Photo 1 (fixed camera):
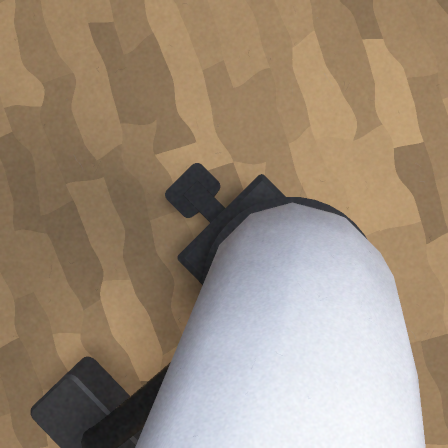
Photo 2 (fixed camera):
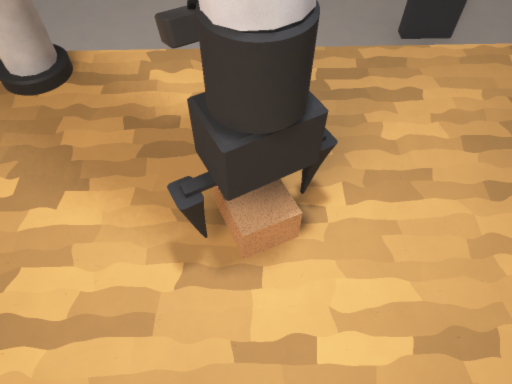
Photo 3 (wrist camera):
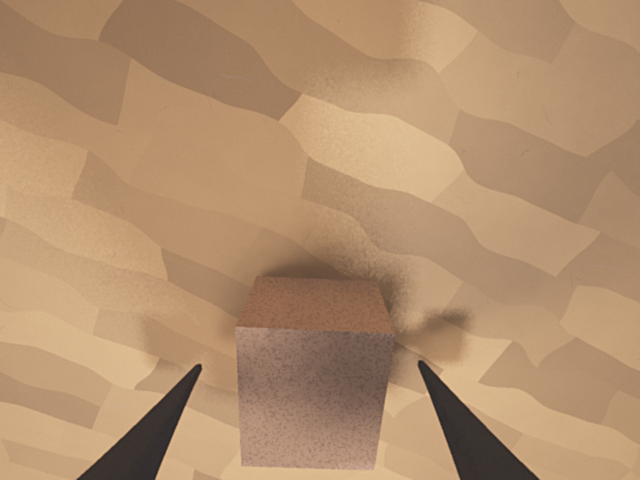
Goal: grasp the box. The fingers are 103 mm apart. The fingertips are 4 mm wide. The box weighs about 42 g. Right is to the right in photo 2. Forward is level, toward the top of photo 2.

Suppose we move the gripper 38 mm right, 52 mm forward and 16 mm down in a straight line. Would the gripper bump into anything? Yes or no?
Yes
